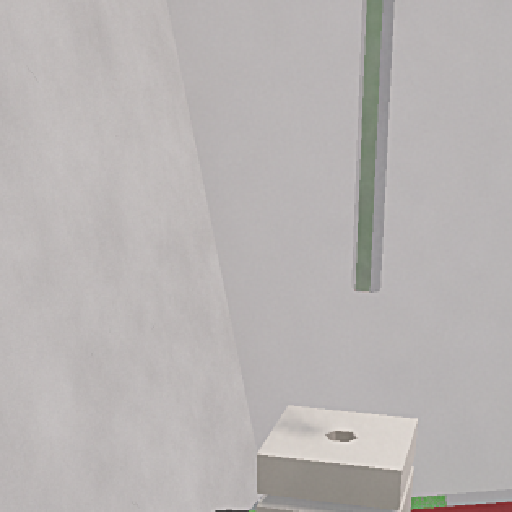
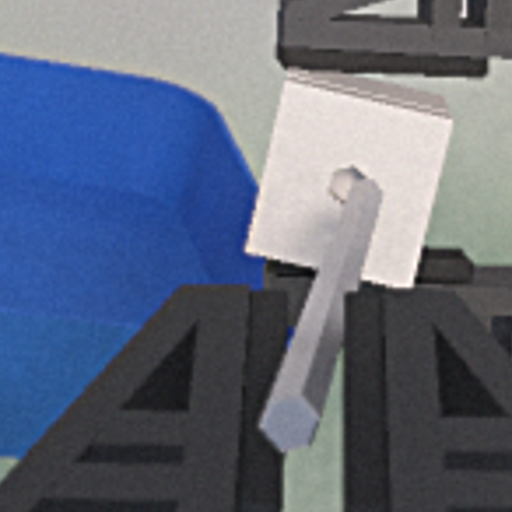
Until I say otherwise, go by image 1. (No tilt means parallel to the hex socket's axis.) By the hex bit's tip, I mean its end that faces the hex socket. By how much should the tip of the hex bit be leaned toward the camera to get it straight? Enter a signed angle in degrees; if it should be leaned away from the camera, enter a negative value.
-3°
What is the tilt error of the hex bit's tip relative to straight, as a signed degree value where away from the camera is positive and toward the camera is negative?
-3°
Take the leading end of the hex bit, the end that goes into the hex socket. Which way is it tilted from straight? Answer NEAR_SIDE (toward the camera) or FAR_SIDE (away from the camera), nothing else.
NEAR_SIDE
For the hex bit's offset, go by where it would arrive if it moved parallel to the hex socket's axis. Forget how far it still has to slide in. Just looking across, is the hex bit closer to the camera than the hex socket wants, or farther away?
closer
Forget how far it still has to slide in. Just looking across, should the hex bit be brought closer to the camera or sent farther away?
farther away
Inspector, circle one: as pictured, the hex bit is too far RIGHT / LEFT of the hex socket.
Right
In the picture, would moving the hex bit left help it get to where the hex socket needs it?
Yes
